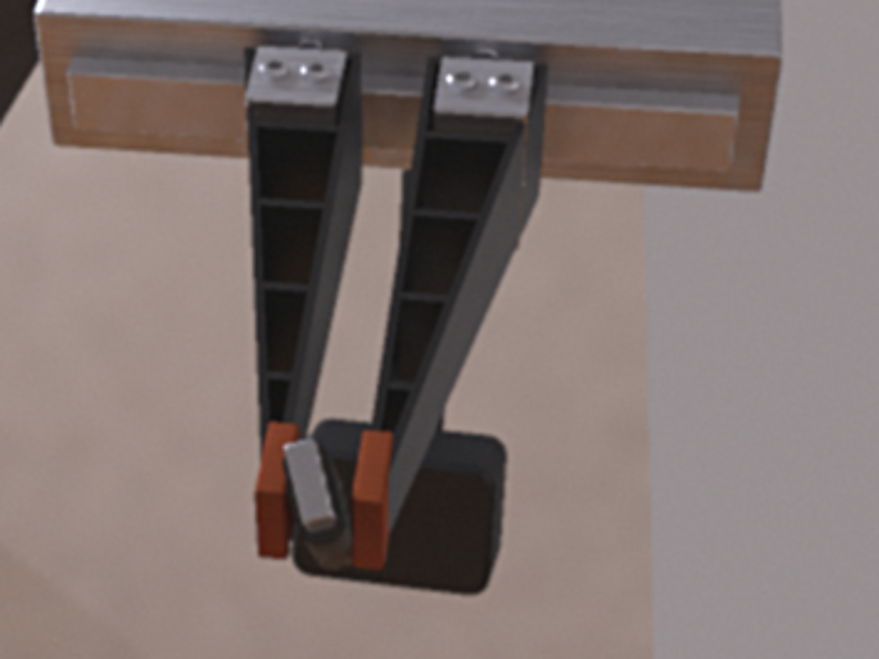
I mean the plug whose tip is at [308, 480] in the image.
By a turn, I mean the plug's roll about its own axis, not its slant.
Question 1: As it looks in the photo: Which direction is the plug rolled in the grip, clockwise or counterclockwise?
counterclockwise
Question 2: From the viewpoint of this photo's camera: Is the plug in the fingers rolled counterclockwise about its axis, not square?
yes
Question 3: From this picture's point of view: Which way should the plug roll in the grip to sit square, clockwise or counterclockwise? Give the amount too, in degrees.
20° clockwise
